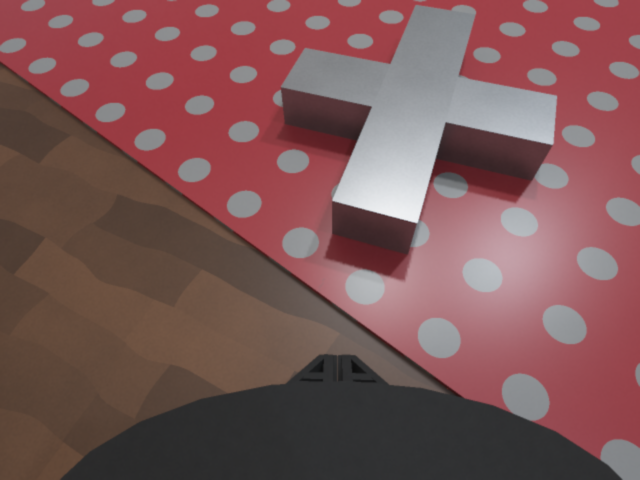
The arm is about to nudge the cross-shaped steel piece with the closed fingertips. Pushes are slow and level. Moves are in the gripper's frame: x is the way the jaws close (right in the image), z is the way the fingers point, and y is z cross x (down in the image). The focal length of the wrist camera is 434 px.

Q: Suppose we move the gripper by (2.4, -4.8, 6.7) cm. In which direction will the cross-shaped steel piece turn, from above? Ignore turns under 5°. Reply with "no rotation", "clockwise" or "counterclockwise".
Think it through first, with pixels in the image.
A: The push goes from (337, 368) to (405, 139).
In the image, it goes mostly up.
The center of mass is at (412, 110).
The push's line passes through the center of mass.
Pushing up, through the center of mass, slides it with almost no turn.
Answer: no rotation

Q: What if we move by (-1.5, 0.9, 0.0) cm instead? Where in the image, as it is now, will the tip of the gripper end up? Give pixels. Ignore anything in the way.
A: (280, 395)

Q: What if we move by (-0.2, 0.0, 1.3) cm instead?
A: (329, 338)

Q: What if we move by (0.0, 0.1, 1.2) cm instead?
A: (336, 345)
